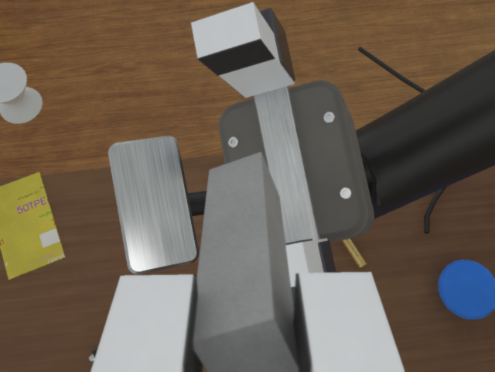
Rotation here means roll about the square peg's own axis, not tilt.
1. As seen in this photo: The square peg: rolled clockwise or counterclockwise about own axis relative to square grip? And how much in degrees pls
Counterclockwise, 20.4 degrees
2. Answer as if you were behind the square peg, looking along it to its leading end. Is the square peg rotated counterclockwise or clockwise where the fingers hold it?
Counterclockwise
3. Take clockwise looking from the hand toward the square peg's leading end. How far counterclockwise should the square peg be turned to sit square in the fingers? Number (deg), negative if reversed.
-20.4
